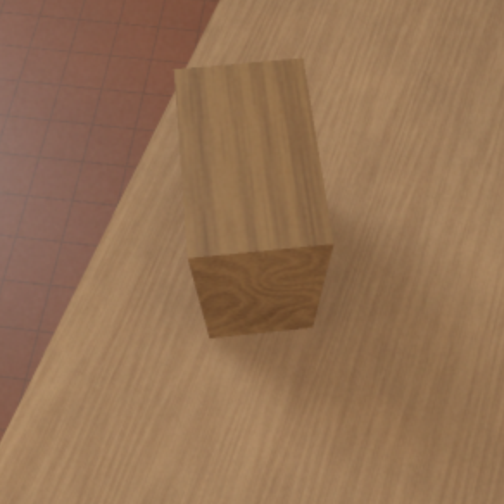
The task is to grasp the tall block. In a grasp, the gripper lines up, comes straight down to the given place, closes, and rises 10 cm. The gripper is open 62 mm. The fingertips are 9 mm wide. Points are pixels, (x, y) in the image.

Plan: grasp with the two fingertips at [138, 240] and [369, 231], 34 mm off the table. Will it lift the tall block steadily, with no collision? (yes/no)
yes
